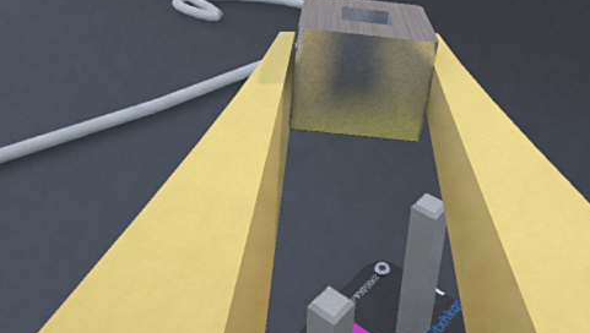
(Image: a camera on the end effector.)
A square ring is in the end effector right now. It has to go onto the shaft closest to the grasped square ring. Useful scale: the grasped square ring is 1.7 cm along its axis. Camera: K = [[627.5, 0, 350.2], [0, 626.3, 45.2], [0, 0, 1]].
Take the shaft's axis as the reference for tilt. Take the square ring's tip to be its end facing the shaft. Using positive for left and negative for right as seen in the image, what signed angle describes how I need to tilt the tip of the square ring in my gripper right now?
-4°
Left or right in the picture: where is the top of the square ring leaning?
Right
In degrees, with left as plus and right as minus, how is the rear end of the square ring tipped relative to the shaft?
-4°
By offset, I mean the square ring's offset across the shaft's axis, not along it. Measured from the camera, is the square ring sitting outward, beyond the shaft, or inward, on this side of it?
Outward
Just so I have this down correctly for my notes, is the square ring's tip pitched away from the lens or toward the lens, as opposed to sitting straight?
Toward
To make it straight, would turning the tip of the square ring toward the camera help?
No
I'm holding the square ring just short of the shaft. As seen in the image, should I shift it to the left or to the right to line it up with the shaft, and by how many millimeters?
To the left, 2 mm
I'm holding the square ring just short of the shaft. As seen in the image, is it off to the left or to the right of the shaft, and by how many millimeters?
To the right, 2 mm
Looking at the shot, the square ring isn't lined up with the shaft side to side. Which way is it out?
Right
